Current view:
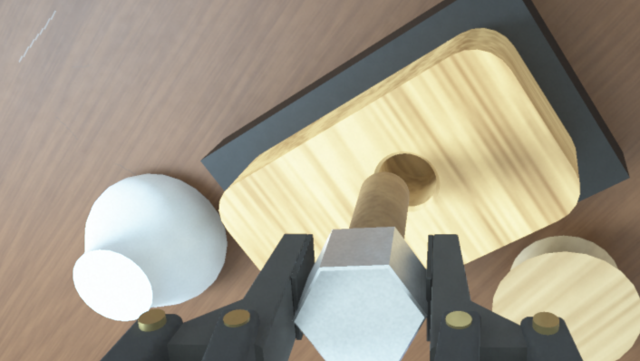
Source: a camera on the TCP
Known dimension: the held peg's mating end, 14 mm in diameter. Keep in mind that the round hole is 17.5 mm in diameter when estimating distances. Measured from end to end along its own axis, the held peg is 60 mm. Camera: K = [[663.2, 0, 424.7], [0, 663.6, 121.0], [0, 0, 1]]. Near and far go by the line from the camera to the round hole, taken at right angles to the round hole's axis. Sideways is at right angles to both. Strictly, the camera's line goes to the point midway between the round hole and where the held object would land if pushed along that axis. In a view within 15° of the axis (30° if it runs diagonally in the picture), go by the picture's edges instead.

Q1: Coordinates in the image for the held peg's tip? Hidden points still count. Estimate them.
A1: (385, 192)
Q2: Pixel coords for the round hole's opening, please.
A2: (406, 182)
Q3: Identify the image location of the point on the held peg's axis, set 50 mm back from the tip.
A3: (365, 290)
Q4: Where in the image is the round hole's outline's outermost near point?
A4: (416, 157)
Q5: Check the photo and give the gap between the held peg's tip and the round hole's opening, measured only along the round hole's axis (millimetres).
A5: 6.7 mm
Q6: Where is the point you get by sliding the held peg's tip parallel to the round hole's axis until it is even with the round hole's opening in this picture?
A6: (390, 181)
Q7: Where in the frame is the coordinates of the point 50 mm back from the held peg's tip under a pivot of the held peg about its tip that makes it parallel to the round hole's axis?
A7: (335, 302)
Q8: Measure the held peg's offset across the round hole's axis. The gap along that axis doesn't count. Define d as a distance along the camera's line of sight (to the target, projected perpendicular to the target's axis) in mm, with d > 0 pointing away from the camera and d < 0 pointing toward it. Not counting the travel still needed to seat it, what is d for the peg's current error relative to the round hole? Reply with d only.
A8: 1.8
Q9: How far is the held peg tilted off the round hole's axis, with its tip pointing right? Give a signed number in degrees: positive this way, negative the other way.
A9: -5
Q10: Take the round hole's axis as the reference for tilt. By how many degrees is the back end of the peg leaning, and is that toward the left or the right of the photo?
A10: 5°, toward the right.
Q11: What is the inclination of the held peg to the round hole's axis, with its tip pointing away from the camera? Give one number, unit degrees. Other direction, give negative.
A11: 6
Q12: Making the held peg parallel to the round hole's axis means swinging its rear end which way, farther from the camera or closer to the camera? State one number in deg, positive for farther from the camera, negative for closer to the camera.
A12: 6
